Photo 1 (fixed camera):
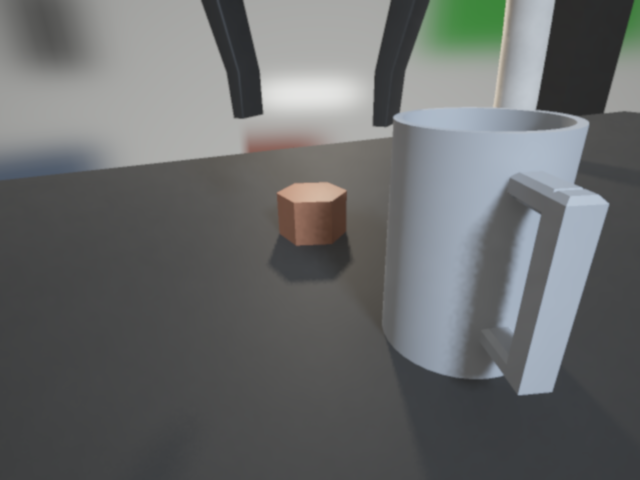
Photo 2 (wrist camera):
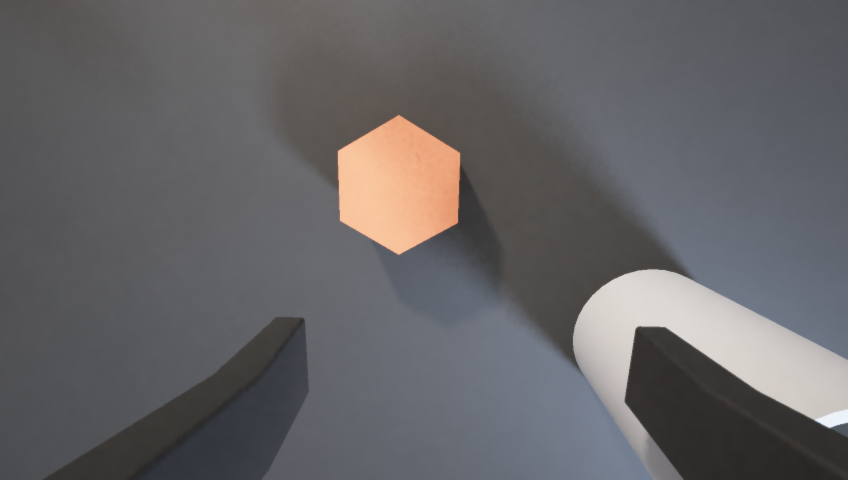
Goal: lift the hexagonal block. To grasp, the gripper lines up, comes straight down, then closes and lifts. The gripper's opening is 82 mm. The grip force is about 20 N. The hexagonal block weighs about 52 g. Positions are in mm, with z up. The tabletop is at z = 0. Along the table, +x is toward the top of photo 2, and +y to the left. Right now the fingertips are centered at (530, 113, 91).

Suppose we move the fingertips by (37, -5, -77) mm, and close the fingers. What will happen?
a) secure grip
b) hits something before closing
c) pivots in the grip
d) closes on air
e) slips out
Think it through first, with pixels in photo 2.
Open fingertips: (369, 184) and (563, 188)
Their height above the table: 13 mm
Way in: a finger hits the hexagonal block at (360, 217).
Answer: b
